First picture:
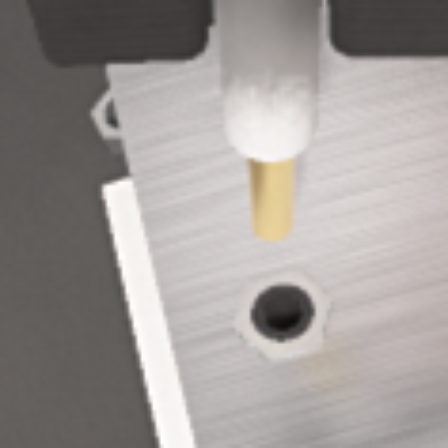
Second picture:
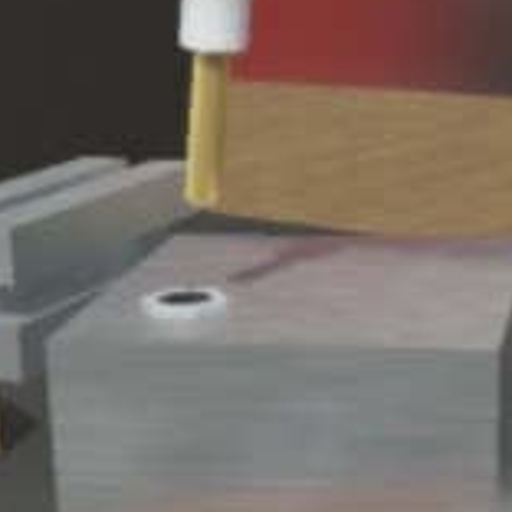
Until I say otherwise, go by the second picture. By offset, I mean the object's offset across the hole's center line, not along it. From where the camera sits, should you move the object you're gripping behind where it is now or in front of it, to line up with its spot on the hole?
In front
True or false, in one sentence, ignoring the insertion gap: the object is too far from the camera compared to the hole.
True, it is too far from the camera.
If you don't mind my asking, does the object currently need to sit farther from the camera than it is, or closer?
closer
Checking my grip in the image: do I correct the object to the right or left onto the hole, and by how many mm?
Left, 3 mm
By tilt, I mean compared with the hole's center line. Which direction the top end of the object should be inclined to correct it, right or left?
It should be inclined to the left.
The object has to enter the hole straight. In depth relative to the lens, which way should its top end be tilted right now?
Away from the lens
